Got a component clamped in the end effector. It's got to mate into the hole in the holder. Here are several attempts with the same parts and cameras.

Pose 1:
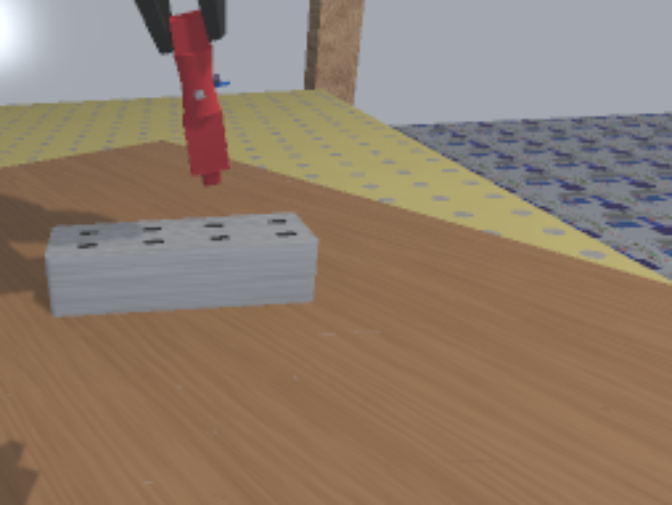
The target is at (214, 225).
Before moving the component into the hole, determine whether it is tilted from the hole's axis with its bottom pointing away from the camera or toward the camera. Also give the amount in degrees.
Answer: Away, 17 degrees
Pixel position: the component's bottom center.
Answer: (212, 183)

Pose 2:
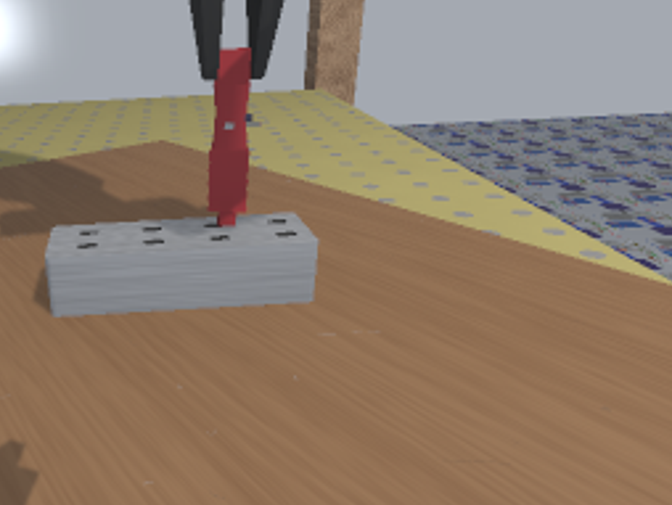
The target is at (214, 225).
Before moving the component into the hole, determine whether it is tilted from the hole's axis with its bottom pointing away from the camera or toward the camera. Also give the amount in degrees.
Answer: 0 degrees
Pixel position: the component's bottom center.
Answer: (226, 224)

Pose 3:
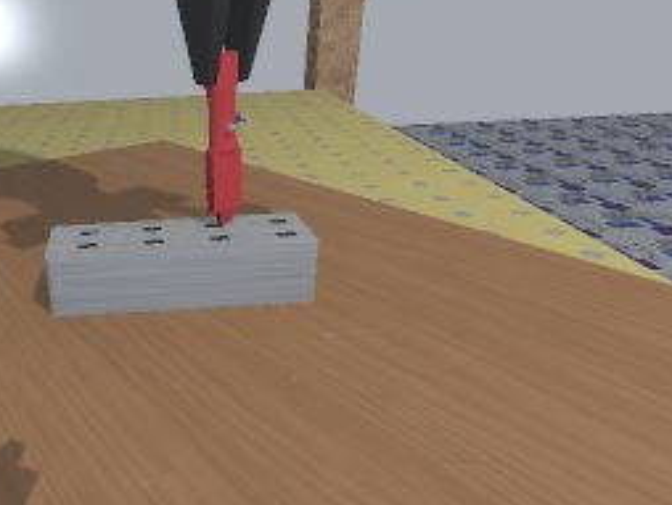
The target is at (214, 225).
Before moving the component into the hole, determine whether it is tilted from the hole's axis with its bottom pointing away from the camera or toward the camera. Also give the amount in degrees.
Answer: Away, 3 degrees
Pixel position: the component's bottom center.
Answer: (225, 221)

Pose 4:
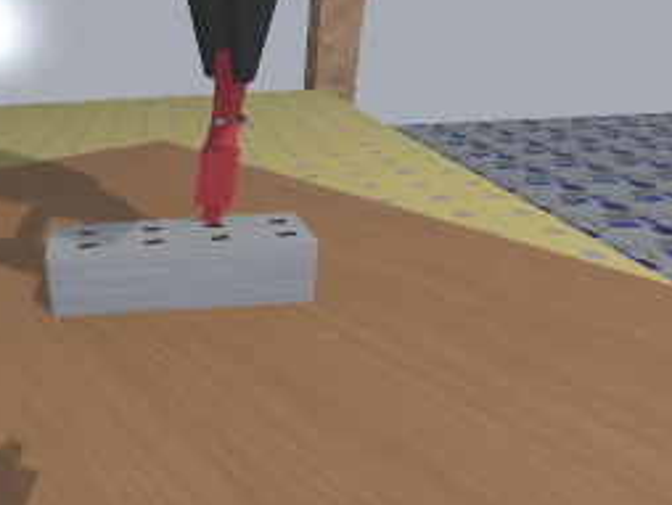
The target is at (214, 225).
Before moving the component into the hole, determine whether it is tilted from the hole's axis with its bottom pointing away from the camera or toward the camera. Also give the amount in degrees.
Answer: Toward, 9 degrees
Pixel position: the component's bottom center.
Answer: (210, 221)

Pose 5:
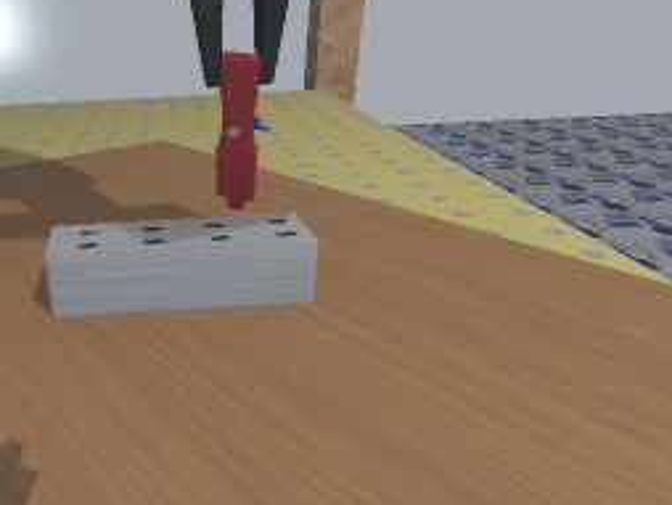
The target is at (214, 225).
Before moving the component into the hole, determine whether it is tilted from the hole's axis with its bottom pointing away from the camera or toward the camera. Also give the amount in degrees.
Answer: Away, 26 degrees
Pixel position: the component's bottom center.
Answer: (235, 206)

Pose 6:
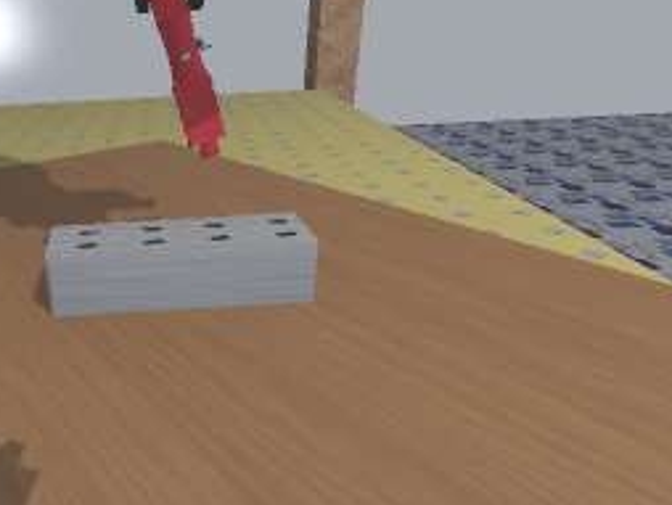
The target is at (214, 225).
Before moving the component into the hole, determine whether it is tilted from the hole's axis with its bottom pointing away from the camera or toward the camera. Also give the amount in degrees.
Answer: Away, 2 degrees
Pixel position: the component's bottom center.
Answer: (211, 155)

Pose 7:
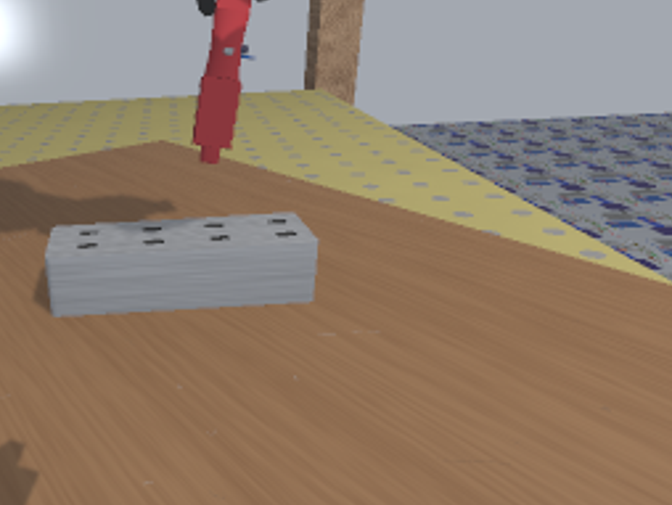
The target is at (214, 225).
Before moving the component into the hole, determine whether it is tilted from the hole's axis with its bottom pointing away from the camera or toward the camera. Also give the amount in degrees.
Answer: Toward, 15 degrees
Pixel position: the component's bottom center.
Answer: (208, 163)

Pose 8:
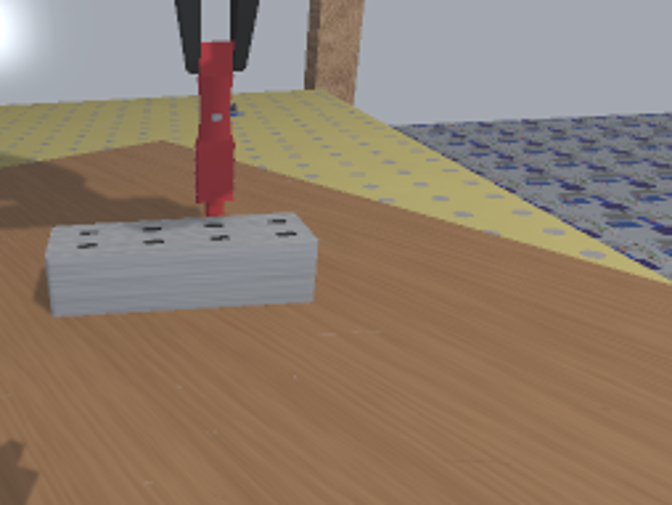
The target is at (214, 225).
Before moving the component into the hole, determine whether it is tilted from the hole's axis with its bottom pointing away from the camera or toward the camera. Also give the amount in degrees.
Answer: 0 degrees
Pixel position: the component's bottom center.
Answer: (214, 215)
